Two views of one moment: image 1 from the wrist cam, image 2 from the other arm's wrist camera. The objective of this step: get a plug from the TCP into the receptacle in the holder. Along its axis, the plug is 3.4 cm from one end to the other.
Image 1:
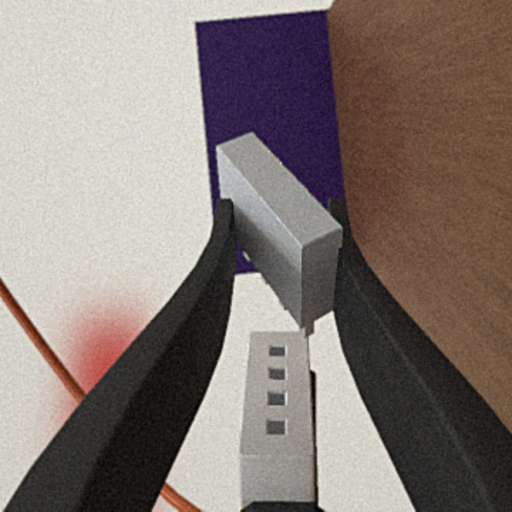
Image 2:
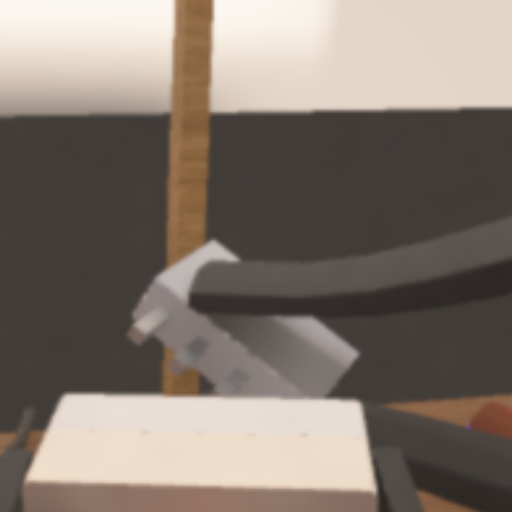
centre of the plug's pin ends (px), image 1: (276, 291)
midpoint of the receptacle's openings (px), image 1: (277, 384)
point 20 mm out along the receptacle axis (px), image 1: (276, 308)
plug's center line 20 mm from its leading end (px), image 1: (275, 231)
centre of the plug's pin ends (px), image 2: (195, 383)
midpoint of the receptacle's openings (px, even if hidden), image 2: (210, 450)
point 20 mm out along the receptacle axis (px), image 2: (217, 389)
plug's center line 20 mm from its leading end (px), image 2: (244, 339)
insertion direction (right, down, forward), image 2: [-0.07, 0.28, -0.96]
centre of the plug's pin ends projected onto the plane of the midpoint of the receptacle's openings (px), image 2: (184, 449)
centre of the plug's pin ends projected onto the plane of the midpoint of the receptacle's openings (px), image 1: (277, 374)
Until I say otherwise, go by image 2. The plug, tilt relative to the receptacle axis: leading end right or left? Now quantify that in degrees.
20° left
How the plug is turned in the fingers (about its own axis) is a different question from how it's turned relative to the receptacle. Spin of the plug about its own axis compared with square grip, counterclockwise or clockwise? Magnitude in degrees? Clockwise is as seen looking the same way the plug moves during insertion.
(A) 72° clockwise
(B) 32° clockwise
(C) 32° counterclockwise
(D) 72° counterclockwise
C
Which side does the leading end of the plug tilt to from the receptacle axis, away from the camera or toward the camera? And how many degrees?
3° away
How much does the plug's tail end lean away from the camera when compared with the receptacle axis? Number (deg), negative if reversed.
-3
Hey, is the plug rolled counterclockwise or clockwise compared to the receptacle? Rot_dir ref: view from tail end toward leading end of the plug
counterclockwise
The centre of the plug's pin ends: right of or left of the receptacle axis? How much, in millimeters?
3.4 mm left
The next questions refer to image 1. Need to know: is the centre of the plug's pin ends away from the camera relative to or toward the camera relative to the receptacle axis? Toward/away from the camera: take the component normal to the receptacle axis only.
away
